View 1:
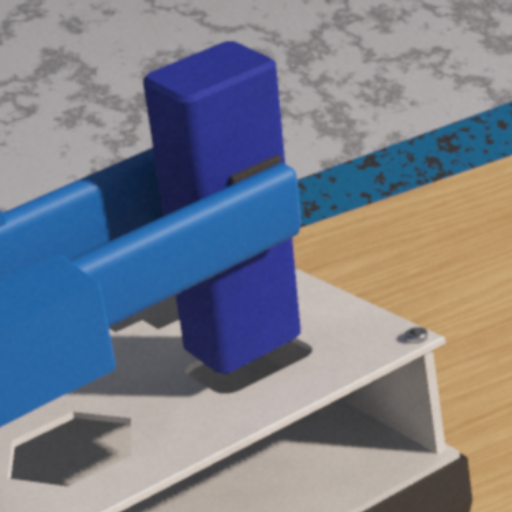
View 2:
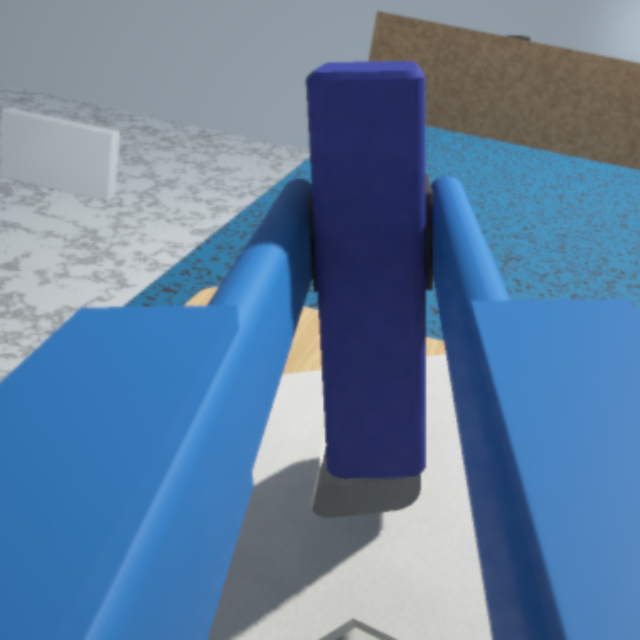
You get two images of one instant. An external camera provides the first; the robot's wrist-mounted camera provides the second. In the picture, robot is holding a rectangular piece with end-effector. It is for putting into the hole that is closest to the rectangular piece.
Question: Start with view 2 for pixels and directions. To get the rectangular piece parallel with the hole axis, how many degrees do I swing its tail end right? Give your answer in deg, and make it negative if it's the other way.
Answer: -7.9
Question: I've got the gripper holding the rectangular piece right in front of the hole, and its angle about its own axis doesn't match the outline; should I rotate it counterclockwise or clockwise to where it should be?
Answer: Rotate it 1.8° clockwise.
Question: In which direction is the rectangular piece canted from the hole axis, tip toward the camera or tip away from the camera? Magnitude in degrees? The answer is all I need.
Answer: 1.7° away
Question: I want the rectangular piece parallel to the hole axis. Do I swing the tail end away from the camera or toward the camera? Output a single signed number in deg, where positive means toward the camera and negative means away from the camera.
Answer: -1.7
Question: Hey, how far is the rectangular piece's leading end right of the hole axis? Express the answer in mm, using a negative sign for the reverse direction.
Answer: 3.0
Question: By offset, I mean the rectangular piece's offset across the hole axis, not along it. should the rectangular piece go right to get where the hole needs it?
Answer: no
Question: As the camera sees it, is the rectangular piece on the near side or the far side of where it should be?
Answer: the near side
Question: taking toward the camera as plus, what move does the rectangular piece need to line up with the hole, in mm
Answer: -3.5 mm
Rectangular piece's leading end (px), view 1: (242, 342)
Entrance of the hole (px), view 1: (248, 360)
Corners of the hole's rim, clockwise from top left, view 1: (178, 369), (271, 324), (320, 350), (224, 398)
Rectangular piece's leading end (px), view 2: (377, 435)
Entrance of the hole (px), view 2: (368, 460)
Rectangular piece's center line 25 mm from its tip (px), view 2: (375, 335)
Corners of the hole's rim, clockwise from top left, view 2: (327, 422), (419, 411), (421, 508), (306, 520)
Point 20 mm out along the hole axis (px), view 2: (354, 385)
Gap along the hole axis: 8.4 mm
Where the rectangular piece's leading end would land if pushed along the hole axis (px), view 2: (383, 467)
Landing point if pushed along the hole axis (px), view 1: (247, 368)
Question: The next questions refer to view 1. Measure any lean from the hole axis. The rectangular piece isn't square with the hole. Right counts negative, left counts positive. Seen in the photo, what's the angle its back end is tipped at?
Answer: -3.6°
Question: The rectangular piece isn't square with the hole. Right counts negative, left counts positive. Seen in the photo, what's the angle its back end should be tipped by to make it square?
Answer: 3.6°
